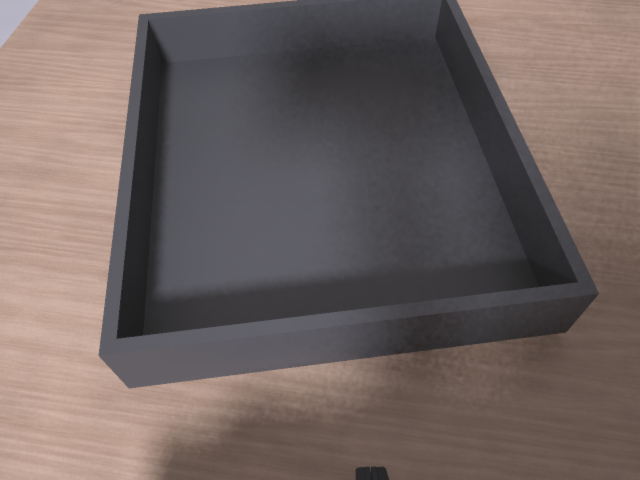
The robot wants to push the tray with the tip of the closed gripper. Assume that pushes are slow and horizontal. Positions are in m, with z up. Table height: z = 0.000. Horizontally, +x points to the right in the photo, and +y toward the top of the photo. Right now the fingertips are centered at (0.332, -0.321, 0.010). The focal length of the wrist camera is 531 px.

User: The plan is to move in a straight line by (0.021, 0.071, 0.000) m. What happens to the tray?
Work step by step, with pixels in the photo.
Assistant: The push goes from (370, 472) to (423, 230).
In the photo, it goes mostly up.
The center of mass is at (320, 159). Projected to the push's height, it's at (320, 153).
The push's line passes right of the center of mass.
Pushing up, right of the center of mass, turns it counterclockwise.
Answer: It slides, and turns counterclockwise by about 15° (seen from above).
